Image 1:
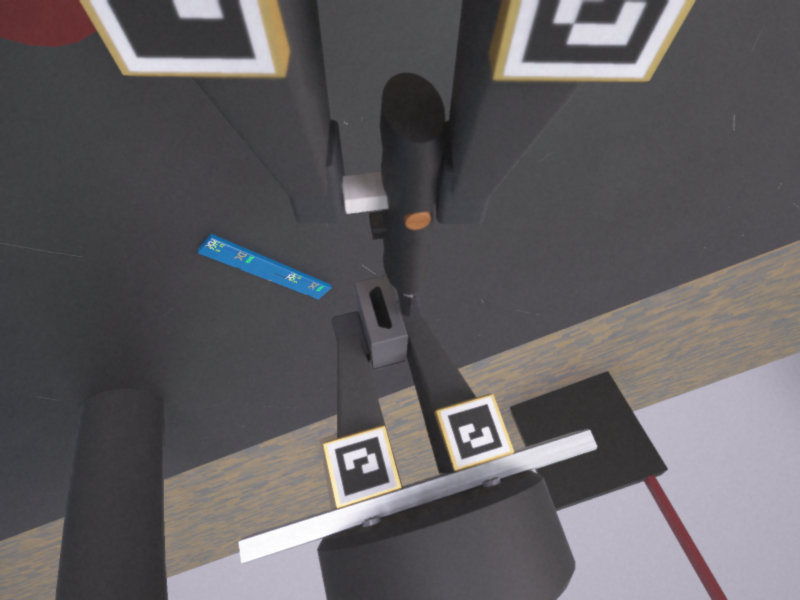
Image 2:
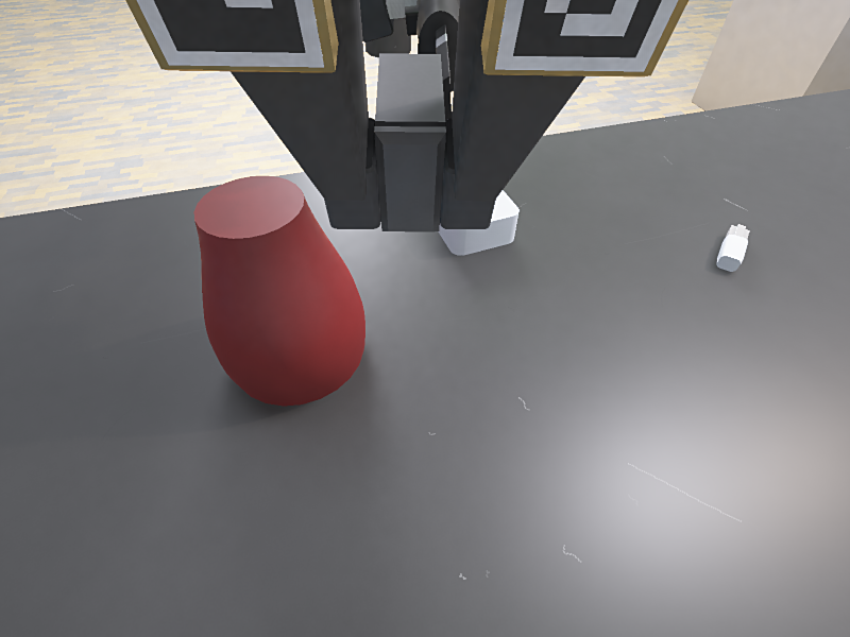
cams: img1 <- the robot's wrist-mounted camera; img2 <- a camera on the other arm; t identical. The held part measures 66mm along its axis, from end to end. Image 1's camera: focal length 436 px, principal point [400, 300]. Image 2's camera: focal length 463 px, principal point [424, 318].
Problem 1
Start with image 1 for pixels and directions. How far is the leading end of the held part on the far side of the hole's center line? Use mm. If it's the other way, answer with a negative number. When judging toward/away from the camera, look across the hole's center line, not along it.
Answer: +2.4

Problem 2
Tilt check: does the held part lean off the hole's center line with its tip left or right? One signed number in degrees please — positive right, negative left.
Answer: 0

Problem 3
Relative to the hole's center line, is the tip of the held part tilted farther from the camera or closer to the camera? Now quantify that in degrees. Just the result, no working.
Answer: 0°

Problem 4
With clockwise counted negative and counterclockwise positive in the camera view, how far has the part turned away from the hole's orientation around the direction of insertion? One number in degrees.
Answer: -6°

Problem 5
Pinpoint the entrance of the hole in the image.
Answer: [379, 307]

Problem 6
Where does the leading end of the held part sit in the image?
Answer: [402, 298]

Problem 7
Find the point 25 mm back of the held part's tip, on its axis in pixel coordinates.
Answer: [405, 250]

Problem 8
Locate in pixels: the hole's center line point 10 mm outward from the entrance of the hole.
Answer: [379, 291]

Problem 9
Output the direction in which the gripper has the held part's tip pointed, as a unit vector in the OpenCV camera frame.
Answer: [-0.02, 0.47, 0.88]

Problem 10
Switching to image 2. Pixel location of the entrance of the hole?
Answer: [410, 108]

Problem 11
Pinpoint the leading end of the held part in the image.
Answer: [445, 106]

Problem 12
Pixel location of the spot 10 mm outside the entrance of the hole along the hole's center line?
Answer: [410, 80]

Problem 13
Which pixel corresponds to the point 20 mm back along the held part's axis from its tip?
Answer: [441, 54]

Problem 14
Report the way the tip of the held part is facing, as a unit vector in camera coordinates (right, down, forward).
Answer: [0.02, 0.84, -0.54]

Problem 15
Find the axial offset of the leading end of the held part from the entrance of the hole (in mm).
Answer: 1.3

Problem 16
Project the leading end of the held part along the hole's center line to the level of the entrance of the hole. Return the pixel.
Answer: [445, 110]

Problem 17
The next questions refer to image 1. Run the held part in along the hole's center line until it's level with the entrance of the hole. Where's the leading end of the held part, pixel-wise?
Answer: [402, 300]

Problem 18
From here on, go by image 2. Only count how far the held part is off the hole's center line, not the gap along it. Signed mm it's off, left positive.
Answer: -7.0 mm
